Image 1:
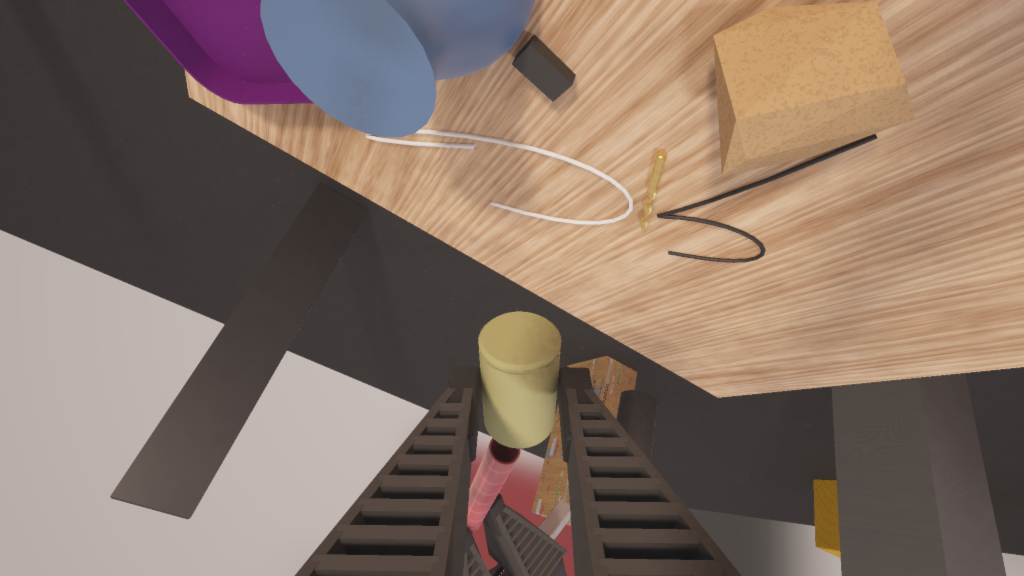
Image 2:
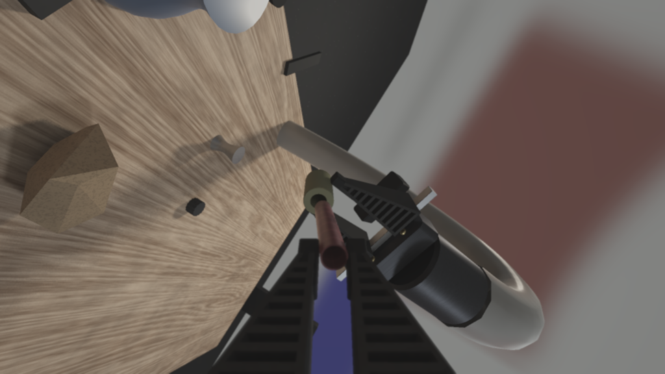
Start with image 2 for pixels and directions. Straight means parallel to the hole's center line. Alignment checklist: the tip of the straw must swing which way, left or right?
right
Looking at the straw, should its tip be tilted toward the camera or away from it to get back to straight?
toward
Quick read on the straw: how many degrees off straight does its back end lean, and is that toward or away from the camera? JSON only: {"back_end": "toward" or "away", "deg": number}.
{"back_end": "toward", "deg": 15}
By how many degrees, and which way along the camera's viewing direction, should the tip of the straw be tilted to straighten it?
15° toward the camera
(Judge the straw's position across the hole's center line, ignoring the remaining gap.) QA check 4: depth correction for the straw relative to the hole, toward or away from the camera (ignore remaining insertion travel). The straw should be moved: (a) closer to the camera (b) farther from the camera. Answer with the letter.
b
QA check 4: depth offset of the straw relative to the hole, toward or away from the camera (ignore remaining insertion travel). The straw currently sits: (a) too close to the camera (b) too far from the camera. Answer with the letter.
a
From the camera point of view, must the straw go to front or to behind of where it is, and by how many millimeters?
To behind, 4 mm
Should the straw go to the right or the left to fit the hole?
It should go to the left.
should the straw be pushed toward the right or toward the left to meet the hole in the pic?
toward the left
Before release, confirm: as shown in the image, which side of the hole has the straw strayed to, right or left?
Right
